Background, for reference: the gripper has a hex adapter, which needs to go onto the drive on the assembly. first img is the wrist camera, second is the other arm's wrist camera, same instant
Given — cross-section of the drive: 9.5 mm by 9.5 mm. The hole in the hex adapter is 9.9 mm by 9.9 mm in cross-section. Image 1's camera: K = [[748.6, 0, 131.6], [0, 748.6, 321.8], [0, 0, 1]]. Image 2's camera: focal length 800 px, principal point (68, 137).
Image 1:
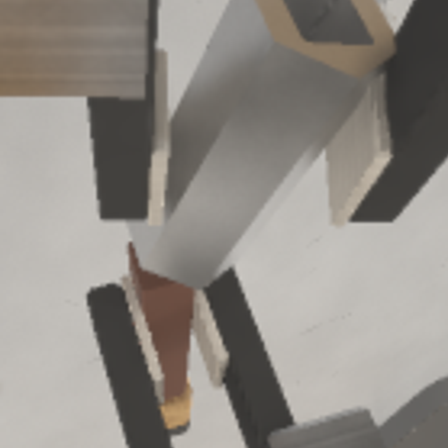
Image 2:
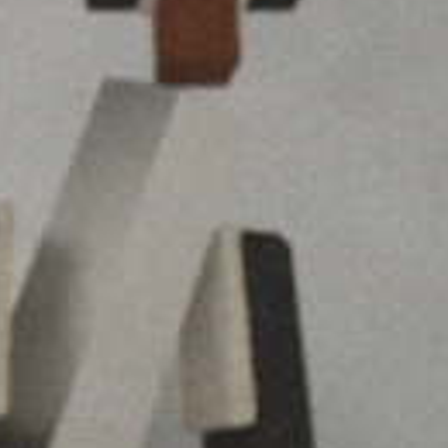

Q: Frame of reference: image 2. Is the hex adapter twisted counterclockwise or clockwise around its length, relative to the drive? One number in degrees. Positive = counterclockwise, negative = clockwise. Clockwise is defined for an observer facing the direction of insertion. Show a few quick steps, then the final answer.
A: Across its leading end, its midline runs from (102, 89) to (238, 138)
Matched to the drive, that would run from (102, 89) to (238, 137)
So it's rolled about 0°
Answer: 0
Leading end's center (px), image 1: (181, 238)
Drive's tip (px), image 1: (161, 259)
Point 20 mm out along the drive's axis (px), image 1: (161, 193)
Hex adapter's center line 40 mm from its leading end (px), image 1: (304, 43)
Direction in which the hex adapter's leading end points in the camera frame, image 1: [-0.30, 0.47, 0.83]
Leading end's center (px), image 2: (170, 113)
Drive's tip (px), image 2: (196, 74)
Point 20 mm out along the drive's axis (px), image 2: (203, 236)
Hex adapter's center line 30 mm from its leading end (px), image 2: (83, 353)
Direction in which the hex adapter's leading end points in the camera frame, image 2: [0.36, -0.90, 0.25]
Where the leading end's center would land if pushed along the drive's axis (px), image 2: (168, 74)
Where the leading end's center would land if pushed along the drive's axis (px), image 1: (180, 253)
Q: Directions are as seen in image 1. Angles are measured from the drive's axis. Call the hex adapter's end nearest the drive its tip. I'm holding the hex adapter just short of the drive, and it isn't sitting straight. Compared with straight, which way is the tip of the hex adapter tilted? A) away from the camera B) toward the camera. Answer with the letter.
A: B
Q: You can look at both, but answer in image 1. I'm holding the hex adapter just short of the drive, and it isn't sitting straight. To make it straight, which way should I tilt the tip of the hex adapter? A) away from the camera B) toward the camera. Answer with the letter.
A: A
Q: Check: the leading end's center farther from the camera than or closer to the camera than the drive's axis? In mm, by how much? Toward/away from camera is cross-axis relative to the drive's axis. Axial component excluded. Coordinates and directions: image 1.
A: Farther, 1.3 mm
